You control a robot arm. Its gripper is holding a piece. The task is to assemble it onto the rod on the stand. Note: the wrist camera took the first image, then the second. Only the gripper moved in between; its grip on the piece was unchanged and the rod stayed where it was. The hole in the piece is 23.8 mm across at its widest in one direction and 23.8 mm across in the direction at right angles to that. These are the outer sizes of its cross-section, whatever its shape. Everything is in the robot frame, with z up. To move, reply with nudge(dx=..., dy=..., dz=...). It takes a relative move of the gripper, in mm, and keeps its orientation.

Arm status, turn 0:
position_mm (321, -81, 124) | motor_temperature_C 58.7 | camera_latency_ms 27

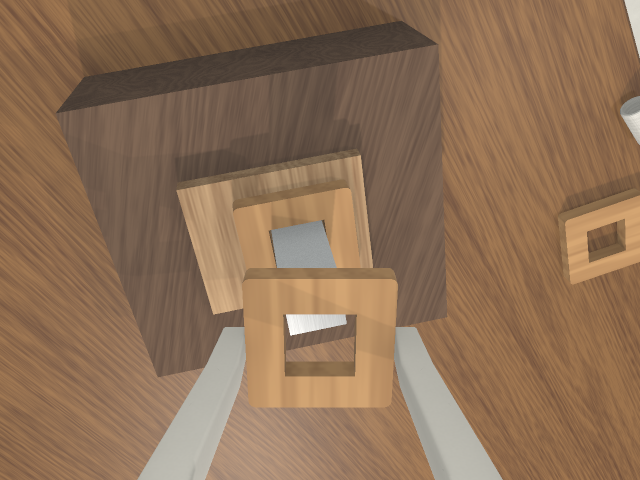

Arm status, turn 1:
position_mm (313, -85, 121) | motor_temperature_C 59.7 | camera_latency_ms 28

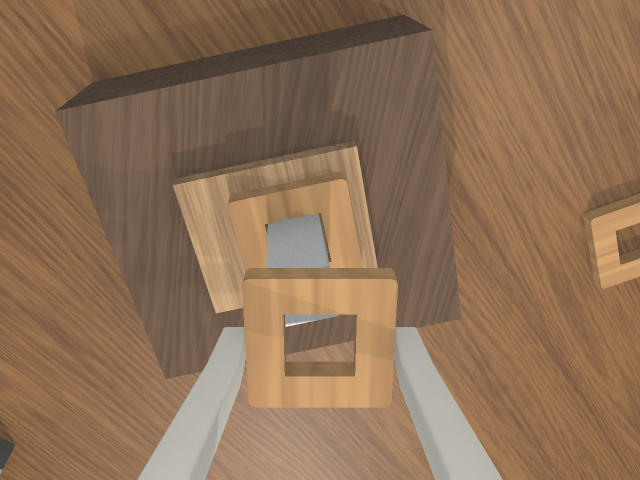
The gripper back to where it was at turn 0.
nudge(dx=8, dy=4, dz=3)

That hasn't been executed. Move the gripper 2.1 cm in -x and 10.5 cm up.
nudge(dx=-21, dy=0, dz=105)
